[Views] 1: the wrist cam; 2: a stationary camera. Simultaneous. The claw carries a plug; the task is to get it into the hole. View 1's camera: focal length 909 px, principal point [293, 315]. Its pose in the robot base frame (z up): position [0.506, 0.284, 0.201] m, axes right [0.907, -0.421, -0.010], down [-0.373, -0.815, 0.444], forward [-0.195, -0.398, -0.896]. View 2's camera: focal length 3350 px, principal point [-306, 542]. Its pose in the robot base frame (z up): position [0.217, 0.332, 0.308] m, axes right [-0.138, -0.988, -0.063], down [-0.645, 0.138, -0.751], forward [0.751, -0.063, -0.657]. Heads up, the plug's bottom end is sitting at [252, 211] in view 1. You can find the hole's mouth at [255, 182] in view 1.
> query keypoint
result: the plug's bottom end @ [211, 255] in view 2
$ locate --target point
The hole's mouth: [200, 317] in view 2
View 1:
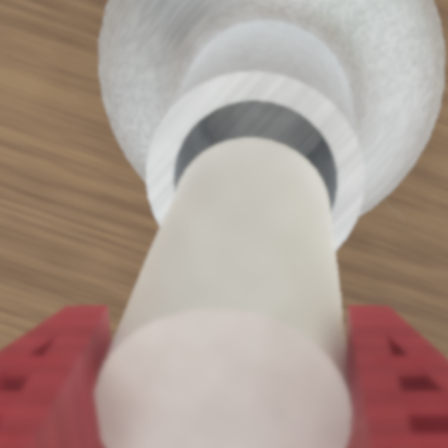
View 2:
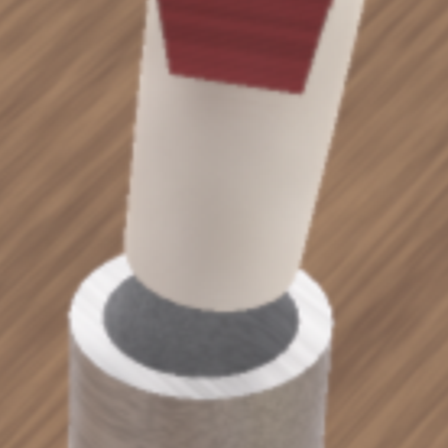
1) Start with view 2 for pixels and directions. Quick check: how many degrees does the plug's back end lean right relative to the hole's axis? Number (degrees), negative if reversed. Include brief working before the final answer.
Tip at [211, 255]
20 mm back along its center line: [238, 95]
If it were straight, that would be at [219, 91]
The difference has a component of 19.6 px right
At about 10.29 px/mm, that's 19.6 / 10.29 = 1.9 mm
Its back end leans asin(1.9 / 20) = 5° that way, so its tip points left
Answer: +5
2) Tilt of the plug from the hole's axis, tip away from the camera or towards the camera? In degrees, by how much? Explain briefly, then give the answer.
If it were straight, the plug would be seen about 54° from end-on
It's seen about 52° from end-on
Its back end leans 54 - 52 = 2° towards the camera, so its tip points away from the camera
Answer: 2° away
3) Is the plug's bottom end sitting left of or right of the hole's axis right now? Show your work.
Tip at [211, 255], hole at [200, 317]
Gap along the axis ≈ 8.1 mm
Pushed straight in, it lands at [208, 318]
Its miss has a component of 7.9 px right
Scale that way ≈ 9.73 px/mm
Offset = 7.9 / 9.73 = 0.8 mm
Answer: right
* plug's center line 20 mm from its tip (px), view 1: [239, 300]
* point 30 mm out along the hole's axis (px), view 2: [211, 74]
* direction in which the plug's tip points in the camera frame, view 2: [-0.03, 0.73, 0.69]
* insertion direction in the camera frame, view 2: [0.06, 0.75, 0.66]
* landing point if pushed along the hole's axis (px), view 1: [255, 188]
